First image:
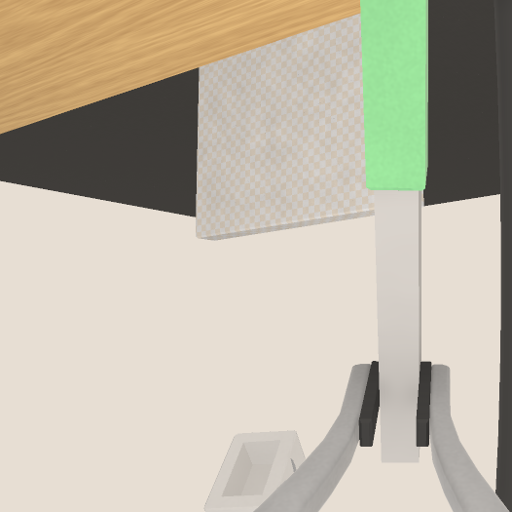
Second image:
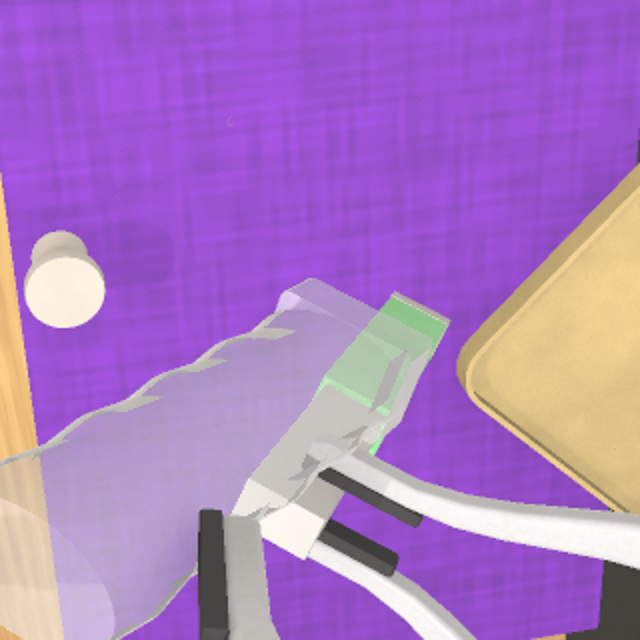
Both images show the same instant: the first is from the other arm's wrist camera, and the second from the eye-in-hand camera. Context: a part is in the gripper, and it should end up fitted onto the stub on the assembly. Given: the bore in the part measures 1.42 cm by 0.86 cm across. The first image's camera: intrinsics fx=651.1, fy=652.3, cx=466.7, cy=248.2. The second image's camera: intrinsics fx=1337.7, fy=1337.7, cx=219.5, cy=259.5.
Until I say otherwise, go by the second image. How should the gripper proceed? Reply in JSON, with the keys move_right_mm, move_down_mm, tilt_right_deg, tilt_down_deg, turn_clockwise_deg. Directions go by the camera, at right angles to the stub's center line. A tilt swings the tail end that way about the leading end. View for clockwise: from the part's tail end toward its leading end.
{"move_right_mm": -12.9, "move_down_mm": 29.1, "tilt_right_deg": 12, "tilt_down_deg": -3, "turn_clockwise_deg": 3}
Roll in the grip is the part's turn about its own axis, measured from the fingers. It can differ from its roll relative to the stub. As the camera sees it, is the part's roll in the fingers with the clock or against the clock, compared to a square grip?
with the clock
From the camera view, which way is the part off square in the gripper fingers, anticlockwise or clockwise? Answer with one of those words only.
clockwise
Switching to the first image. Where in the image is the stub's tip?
[402, 441]
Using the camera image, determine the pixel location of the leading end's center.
[252, 467]
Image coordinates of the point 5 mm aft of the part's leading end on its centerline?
[258, 482]
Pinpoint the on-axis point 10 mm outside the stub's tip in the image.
[402, 479]
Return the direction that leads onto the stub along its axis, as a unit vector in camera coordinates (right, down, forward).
[0.03, -0.93, -0.37]
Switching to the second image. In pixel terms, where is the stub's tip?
[276, 519]
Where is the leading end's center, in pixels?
[354, 350]
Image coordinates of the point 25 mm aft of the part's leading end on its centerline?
[276, 402]
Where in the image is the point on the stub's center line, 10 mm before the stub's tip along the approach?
[259, 543]
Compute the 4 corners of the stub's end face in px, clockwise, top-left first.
[248, 477], [325, 520], [304, 560], [229, 518]
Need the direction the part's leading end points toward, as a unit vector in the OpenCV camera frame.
[0.48, -0.20, 0.86]
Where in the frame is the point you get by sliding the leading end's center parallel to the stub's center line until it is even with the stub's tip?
[363, 339]
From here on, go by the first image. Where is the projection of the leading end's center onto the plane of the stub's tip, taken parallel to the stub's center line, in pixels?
[249, 439]
